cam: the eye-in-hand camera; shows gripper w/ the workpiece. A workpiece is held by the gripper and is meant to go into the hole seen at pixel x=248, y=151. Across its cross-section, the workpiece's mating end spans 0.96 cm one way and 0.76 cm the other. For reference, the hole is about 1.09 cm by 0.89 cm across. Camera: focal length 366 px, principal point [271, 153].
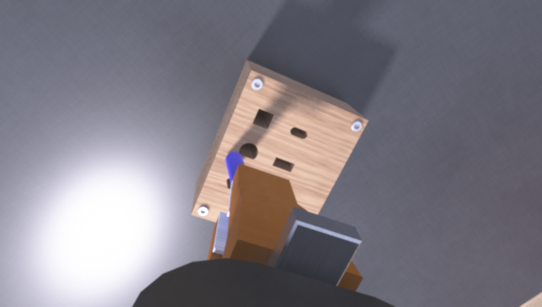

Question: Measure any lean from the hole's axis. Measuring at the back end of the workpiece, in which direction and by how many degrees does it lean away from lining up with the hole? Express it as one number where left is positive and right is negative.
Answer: -5°

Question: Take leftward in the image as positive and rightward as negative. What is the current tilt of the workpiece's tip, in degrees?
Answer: 5°

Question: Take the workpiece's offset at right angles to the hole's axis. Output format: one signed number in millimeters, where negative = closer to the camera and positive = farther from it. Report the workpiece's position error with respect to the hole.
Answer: 3

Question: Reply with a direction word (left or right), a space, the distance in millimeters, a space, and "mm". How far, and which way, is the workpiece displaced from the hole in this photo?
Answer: left 9 mm

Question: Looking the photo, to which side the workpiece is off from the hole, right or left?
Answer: Left

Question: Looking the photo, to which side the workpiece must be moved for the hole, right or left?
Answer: Right
